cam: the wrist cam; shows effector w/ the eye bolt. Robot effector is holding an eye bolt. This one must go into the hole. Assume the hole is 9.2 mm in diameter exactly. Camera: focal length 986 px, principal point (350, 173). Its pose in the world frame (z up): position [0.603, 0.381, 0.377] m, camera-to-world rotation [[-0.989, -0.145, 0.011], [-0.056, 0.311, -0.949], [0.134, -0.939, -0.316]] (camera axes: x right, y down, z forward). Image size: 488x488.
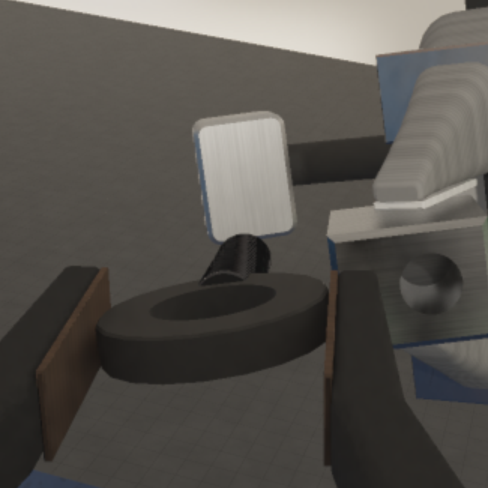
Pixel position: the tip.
(244, 259)
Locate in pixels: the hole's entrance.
(431, 284)
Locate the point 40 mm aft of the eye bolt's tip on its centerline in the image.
(208, 339)
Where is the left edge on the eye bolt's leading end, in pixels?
(218, 259)
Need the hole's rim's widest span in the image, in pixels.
63 px
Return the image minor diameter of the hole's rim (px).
61 px
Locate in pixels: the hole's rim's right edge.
(462, 284)
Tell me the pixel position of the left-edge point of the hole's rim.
(399, 283)
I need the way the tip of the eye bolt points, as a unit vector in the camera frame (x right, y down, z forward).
[-0.01, -0.12, 0.99]
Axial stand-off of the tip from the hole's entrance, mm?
Hard to tell when looking along the axis: about 0 to 2 mm. A side view would settle it.
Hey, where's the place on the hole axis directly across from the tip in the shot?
(431, 284)
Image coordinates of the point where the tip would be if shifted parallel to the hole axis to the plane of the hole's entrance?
(244, 258)
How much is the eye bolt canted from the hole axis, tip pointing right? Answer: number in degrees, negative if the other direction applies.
-1
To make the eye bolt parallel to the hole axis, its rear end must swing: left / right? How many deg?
Left, 1 deg
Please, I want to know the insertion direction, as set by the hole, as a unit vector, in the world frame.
[0.02, -0.98, -0.20]
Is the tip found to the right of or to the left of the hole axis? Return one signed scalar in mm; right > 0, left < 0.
-27.1
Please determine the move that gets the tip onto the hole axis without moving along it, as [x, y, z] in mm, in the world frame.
[-27.3, -0.7, 0.1]
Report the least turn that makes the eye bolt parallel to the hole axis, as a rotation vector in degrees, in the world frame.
[0, 0, -1]
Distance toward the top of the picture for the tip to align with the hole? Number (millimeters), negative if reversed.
-3.7
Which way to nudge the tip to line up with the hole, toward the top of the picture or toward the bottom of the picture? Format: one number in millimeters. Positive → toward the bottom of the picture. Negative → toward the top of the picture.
3.7
